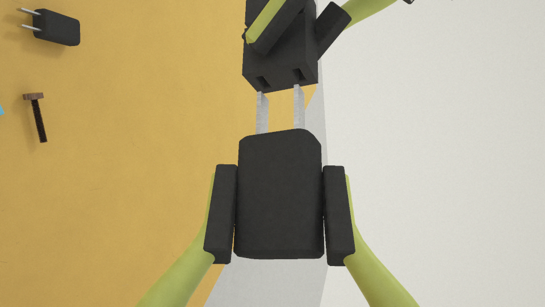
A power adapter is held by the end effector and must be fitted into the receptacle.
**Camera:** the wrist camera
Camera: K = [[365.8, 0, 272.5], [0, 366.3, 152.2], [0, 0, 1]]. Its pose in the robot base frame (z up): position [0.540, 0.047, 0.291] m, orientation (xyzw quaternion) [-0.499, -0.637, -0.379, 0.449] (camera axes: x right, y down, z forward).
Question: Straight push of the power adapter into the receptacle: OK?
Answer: Yes. It's lined up and straight, so guide it straight in.
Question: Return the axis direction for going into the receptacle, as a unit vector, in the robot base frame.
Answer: [-0.98, 0.13, -0.12]
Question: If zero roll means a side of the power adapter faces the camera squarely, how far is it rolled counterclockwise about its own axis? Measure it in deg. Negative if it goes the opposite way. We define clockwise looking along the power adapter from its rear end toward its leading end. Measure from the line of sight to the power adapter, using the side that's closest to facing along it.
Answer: 22
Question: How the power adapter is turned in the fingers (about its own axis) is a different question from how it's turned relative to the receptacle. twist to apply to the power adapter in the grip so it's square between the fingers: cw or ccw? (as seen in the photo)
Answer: cw
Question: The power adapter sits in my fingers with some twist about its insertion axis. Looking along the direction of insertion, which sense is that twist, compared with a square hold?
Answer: Counterclockwise
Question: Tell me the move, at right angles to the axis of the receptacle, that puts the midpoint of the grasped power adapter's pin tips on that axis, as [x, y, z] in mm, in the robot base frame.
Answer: [0.0, -0.1, 0.0]
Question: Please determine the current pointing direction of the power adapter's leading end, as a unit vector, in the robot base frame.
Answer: [-0.98, 0.12, -0.12]
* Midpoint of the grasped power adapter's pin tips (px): (280,91)
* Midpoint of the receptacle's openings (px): (280,79)
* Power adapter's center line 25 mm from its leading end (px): (280,164)
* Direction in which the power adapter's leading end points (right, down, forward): [0.02, -0.94, 0.34]
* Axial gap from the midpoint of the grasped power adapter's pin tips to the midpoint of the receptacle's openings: 0.005 m
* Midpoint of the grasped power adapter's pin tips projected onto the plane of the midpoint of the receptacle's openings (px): (280,79)
